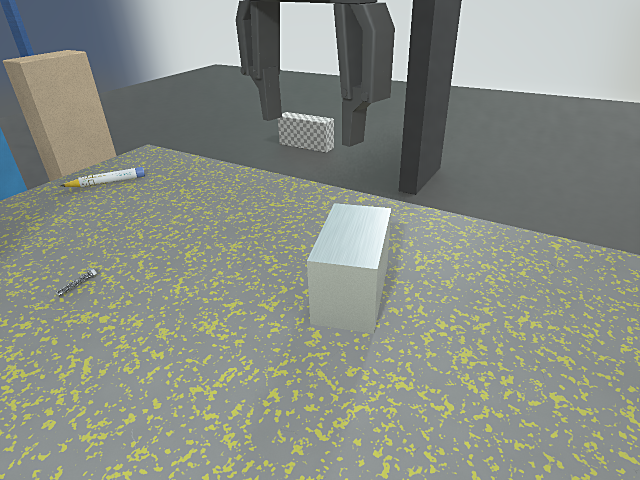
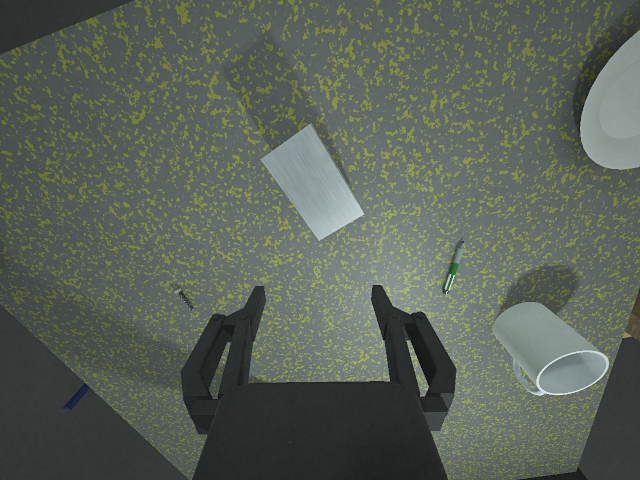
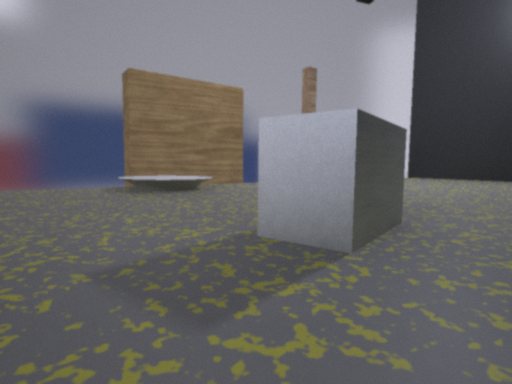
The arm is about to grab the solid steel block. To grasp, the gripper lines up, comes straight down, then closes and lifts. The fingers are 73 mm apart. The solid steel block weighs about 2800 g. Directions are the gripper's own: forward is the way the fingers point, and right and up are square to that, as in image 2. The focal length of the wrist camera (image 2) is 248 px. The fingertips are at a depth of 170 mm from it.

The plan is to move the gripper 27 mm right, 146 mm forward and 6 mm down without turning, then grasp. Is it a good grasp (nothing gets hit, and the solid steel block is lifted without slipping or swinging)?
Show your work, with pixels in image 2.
Open fingertips: (310, 222) and (369, 221)
Their height above the table: 22 mm
Way in: clear.
The fingers overlap it by 45 mm from their tips.
They meet a corner or a slope.
That's too steep for friction to hold.
Answer: No
